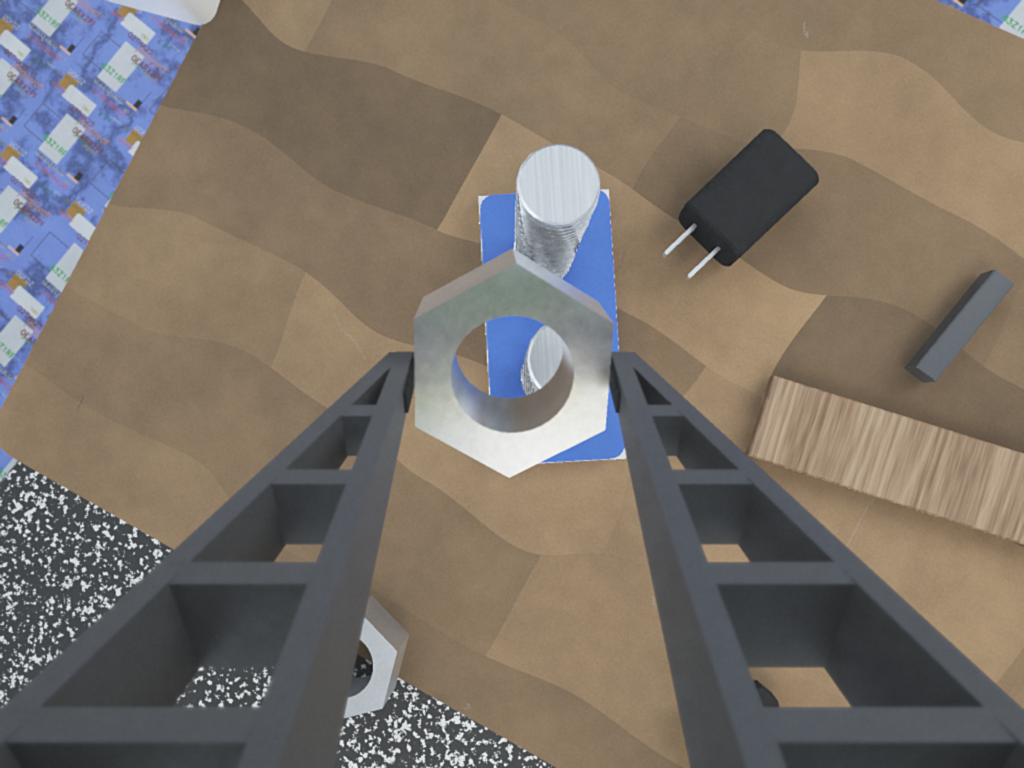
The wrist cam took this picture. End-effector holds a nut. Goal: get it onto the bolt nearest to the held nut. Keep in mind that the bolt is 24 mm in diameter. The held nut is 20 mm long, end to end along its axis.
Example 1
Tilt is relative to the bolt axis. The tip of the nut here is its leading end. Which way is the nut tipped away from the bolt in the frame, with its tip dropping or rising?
rising
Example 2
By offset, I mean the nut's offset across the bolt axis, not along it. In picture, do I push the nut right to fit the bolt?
Yes
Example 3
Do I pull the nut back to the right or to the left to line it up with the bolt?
right
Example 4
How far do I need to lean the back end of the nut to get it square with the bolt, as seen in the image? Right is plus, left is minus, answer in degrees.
-1.6°
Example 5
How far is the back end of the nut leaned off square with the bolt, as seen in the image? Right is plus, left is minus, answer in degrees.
1.6°
